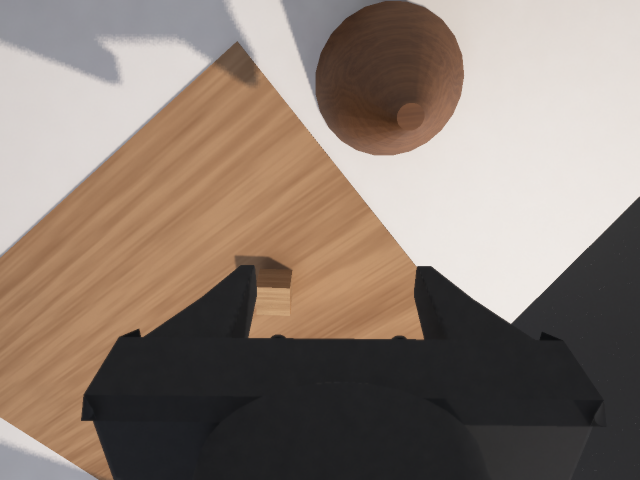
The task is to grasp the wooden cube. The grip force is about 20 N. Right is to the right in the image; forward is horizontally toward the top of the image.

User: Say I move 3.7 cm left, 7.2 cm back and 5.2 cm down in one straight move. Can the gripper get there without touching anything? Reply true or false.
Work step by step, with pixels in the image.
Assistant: Path of the gripper's tip: (335, 280) to (268, 333)
Height above the table: 11.4 cm to 6.2 cm
Nothing is in the way.
Answer: true

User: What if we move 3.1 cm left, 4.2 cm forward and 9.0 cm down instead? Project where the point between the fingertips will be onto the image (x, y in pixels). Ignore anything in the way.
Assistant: (277, 122)

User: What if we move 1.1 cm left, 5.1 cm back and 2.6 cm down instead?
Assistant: (312, 335)
